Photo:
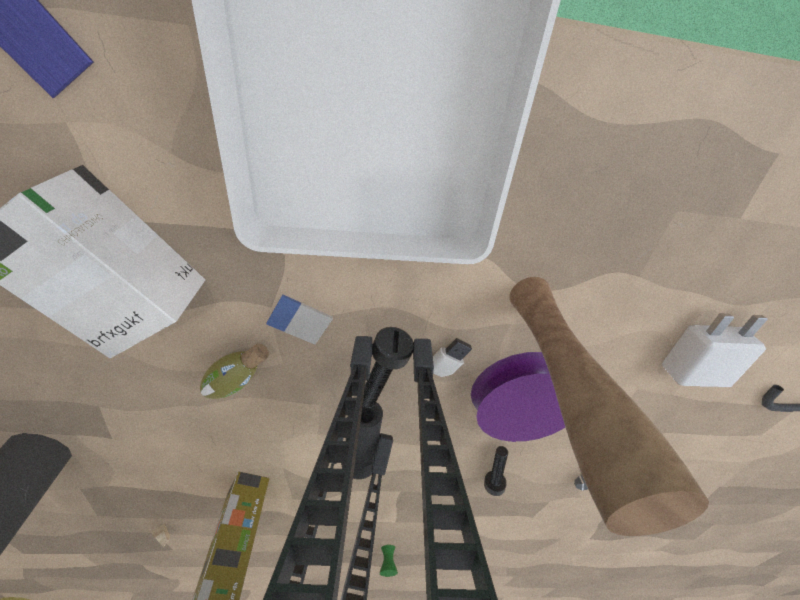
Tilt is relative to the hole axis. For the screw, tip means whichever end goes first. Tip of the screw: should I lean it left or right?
Right.

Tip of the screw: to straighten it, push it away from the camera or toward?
Toward

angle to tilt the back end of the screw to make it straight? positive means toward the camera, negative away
-10°

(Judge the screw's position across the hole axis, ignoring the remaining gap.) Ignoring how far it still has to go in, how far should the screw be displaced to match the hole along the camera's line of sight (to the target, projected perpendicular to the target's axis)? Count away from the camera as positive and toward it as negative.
-3.9 mm

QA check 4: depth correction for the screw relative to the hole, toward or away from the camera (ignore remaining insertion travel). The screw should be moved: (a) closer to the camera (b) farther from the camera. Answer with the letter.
a
